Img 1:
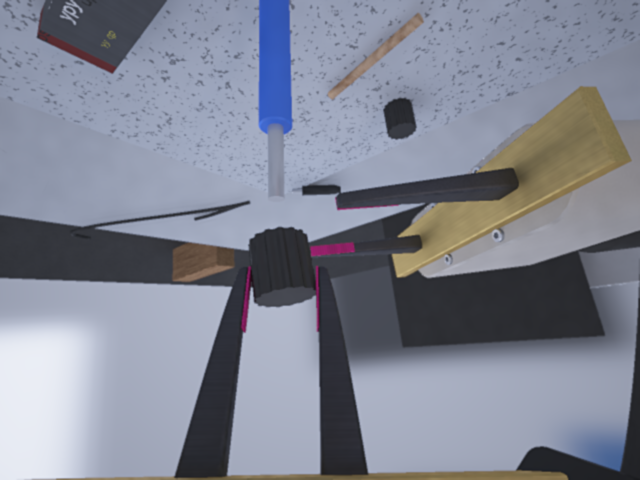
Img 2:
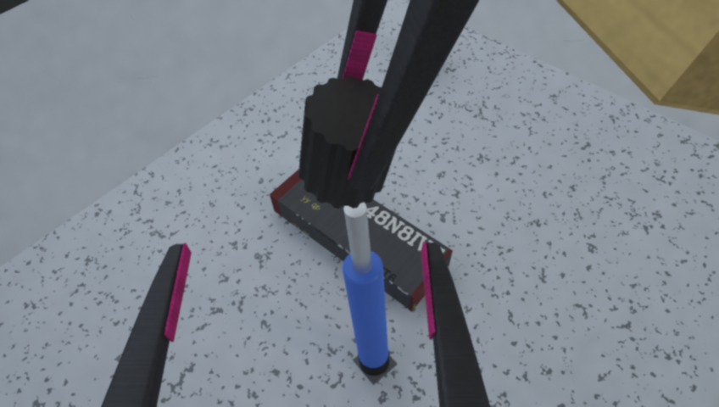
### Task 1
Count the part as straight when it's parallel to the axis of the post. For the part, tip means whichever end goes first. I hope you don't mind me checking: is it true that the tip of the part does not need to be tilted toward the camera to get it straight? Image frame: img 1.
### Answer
No
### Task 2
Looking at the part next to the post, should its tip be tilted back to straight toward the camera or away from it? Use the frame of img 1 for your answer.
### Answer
Its tip should be tilted back toward the camera.
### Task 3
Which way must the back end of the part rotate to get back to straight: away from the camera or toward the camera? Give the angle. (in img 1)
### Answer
Away from the camera, 13°
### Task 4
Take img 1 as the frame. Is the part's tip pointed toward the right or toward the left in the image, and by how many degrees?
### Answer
Toward the left, 7°
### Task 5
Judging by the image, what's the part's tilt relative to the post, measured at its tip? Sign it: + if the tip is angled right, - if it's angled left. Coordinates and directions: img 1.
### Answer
-7°
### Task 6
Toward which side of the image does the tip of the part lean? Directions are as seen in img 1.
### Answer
Left
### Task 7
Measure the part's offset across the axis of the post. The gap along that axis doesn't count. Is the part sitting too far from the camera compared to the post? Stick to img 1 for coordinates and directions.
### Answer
Yes
